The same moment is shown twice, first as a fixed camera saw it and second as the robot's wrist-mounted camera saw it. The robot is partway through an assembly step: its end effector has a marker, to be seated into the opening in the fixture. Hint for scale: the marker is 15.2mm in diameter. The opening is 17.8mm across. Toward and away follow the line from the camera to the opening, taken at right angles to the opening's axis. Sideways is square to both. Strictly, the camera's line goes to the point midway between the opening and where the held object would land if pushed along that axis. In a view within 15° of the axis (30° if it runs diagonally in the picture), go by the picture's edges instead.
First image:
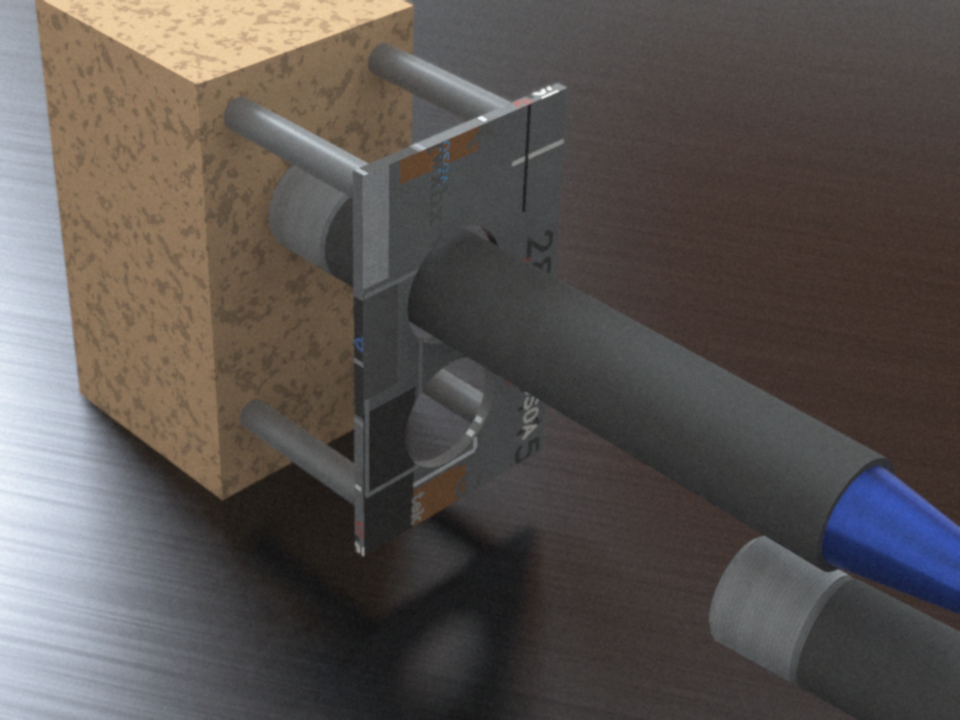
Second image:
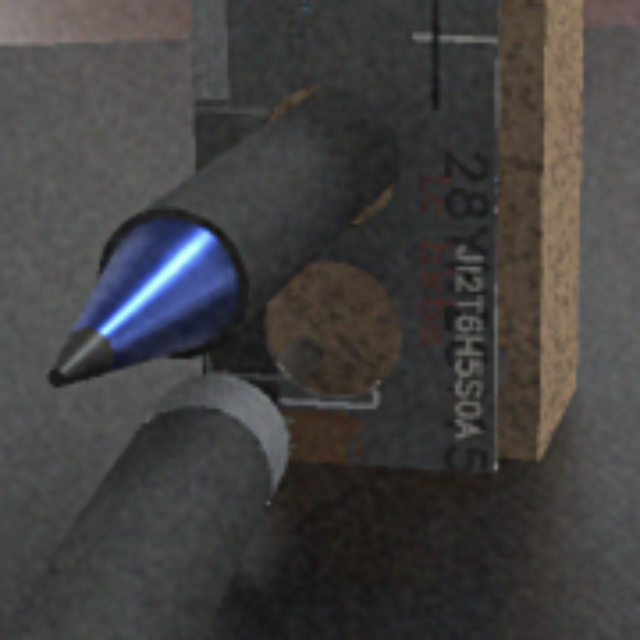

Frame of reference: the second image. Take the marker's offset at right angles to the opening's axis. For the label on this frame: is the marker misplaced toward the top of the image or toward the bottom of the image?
Top
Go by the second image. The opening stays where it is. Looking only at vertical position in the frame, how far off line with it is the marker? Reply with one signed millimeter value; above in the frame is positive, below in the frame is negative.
+2 mm
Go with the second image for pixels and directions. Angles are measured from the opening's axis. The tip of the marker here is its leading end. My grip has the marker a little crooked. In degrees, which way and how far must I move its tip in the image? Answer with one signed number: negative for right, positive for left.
-6°
